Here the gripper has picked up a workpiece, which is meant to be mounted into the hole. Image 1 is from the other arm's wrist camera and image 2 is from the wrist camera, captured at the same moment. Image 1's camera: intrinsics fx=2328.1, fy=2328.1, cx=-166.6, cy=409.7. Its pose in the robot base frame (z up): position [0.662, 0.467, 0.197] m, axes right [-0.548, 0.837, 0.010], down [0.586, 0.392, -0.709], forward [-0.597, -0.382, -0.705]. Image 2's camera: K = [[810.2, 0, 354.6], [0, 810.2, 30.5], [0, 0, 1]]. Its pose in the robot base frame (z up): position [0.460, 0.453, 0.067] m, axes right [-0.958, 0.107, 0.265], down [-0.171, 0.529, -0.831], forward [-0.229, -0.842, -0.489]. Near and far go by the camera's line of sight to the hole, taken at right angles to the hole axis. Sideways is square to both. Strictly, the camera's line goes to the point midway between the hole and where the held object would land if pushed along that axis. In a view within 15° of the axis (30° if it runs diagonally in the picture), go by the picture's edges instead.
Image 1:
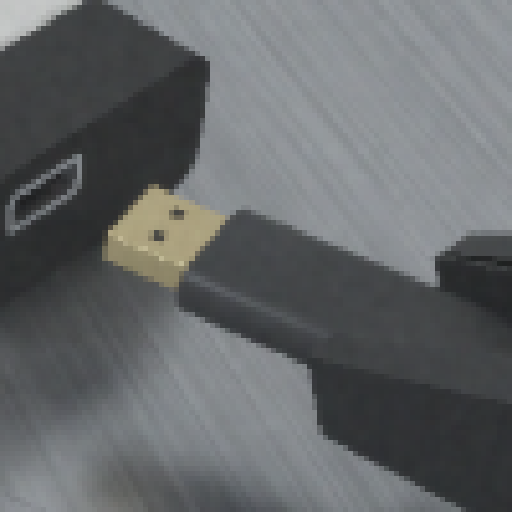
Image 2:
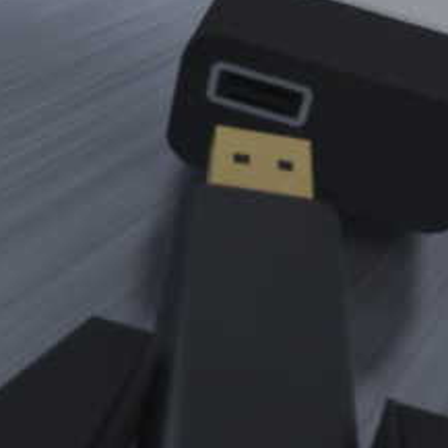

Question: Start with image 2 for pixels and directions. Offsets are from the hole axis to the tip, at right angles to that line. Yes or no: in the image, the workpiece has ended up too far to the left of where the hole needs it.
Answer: No
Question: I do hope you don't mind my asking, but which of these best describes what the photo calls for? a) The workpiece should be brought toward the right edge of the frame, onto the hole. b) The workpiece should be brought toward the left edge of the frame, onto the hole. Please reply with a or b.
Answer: b
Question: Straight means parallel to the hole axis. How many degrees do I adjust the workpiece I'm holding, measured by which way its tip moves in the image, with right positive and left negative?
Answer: 11°
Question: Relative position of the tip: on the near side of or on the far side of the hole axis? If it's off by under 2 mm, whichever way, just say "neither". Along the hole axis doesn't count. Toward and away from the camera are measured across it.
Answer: neither
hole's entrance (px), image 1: (44, 193)
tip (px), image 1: (127, 221)
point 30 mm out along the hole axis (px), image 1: (220, 305)
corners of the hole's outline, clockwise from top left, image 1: (14, 199), (77, 159), (74, 187), (12, 227)
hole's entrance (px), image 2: (259, 94)
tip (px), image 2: (260, 146)
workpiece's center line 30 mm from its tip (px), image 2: (253, 348)
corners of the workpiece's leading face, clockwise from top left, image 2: (216, 124), (311, 140), (302, 167), (209, 152)
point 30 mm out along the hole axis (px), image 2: (198, 247)
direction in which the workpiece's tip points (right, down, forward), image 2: [-0.08, -0.51, 0.85]
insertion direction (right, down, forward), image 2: [0.11, -0.48, 0.87]
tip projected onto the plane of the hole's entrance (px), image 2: (279, 94)
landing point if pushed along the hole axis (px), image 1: (59, 178)
